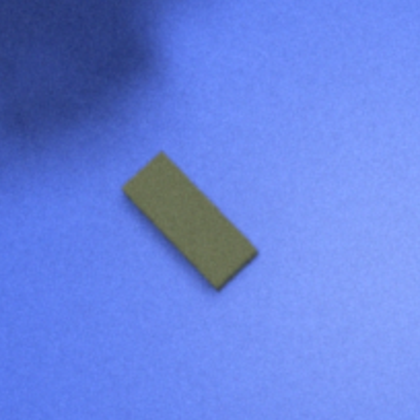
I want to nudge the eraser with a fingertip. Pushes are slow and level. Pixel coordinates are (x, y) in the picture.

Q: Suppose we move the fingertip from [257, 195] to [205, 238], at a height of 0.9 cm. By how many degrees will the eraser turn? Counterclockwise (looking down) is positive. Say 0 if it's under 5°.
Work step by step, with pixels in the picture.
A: In the picture, it goes mostly left.
The center of mass is at [190, 221].
The push's line passes below the center of mass.
Pushing left, below the center of mass, turns it clockwise.
Answer: -31
